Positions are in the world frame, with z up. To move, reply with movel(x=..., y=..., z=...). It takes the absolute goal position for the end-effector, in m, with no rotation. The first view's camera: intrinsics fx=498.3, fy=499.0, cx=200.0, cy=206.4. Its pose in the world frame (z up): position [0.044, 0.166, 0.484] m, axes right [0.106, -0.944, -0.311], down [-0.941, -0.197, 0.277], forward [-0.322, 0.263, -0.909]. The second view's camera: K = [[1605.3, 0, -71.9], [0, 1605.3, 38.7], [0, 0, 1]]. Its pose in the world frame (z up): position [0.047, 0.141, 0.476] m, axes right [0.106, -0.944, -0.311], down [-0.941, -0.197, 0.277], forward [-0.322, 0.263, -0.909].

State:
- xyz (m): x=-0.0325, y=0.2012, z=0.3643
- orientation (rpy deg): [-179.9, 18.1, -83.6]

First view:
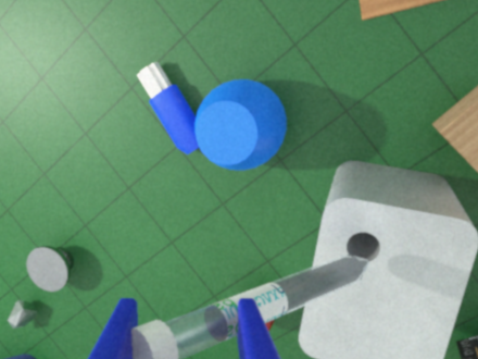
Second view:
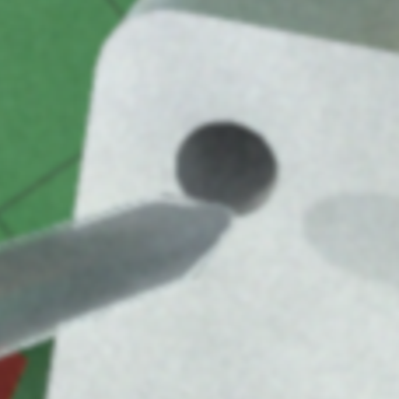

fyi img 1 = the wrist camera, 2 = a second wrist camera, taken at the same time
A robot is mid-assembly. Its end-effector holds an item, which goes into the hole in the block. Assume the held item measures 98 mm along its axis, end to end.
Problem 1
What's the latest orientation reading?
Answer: [-179.9, 18.1, -83.6]
